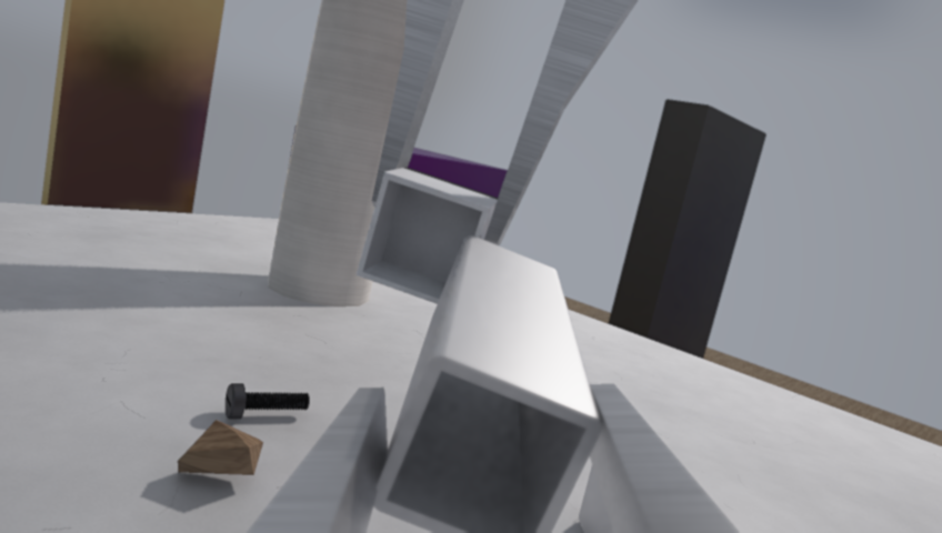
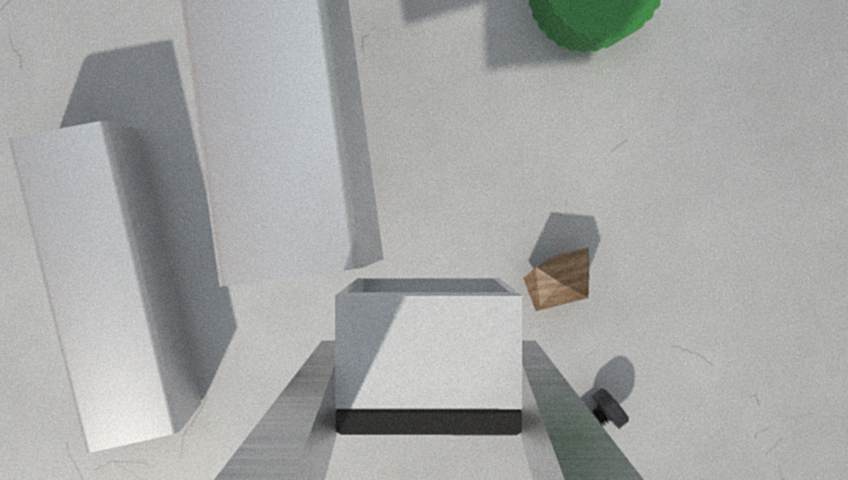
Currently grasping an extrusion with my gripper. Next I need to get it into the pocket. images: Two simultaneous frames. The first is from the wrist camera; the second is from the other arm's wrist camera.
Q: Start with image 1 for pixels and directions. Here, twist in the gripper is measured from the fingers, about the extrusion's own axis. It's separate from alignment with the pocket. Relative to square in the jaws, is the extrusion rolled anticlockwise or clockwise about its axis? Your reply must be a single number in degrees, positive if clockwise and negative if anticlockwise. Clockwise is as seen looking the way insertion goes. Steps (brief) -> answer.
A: Across its leading end, its midline runs from (447, 278) to (539, 315)
Square in the fingers, that would run from (444, 297) to (544, 296)
So it's rolled about 23° clockwise
=> 23

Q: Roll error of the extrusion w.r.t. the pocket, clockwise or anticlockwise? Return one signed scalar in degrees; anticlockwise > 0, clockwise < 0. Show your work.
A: Across its leading end, its midline runs from (447, 278) to (539, 315)
Matched to the pocket, that would run from (446, 282) to (541, 311)
So it's rolled about 5° clockwise
=> -5

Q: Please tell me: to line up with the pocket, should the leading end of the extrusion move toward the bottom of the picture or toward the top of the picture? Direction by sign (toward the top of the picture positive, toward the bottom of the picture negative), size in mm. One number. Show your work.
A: Leading end at (494, 297), pocket at (421, 242)
Gap along the axis ≈ 2.2 mm
Pushed straight in, it lands at (495, 295)
Its miss has a component of 50.3 px toward the bottom of the picture
Scale that way ≈ 3.21 px/mm
Offset = 50.3 / 3.21 = 15.7 mm
=> 15.7

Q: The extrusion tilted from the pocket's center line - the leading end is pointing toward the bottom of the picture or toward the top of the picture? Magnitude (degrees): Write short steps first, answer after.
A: Leading end at (494, 297)
50 mm back along its center line: (490, 356)
If it were straight, that would be at (463, 346)
The difference has a component of 8.7 px toward the bottom of the picture
At about 4.11 px/mm, that's 8.7 / 4.11 = 2.1 mm
Its back end leans asin(2.1 / 50) = 2° that way, so its leading end points toward the top of the picture
=> 2 degrees up

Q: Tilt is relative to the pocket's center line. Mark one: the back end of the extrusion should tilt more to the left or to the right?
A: left

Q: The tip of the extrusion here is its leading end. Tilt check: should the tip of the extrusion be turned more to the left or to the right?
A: right
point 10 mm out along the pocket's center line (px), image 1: (412, 247)
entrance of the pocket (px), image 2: (428, 284)
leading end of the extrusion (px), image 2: (308, 271)
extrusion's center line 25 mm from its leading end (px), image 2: (293, 159)
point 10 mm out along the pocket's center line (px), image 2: (428, 237)
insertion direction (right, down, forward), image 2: [0.00, 1.00, 0.01]
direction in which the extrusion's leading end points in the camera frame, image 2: [0.13, 0.99, 0.01]
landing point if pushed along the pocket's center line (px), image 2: (308, 281)

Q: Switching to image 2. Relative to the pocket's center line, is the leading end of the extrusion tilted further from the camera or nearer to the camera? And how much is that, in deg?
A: 1 degree nearer
